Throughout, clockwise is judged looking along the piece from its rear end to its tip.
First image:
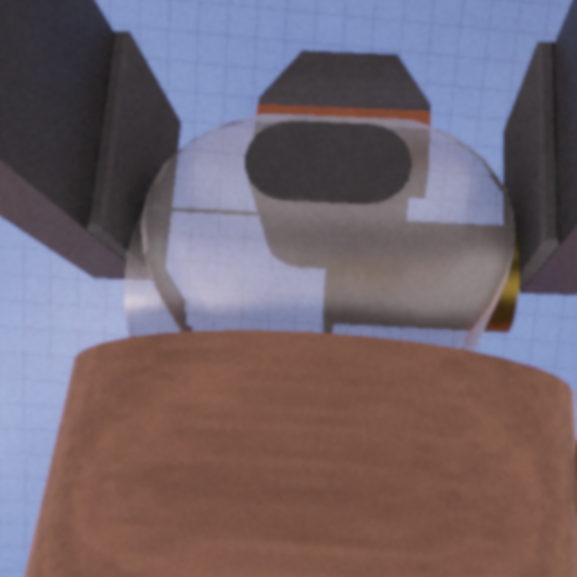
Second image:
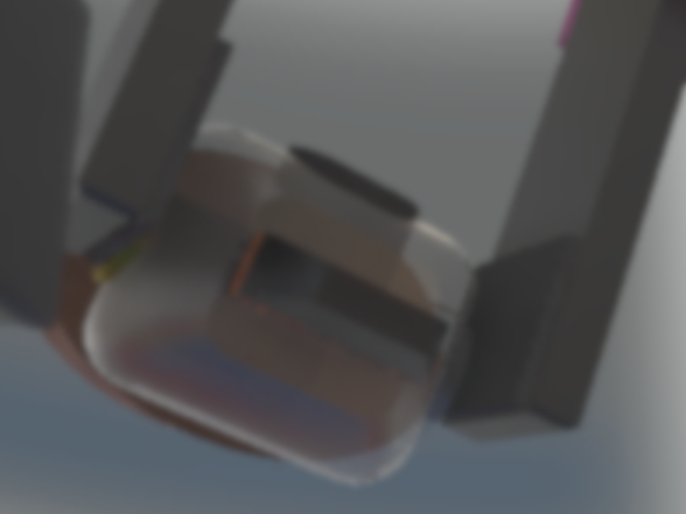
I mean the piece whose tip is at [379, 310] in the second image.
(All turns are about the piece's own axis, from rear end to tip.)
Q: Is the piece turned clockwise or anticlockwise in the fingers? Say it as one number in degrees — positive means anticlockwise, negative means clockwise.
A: 0
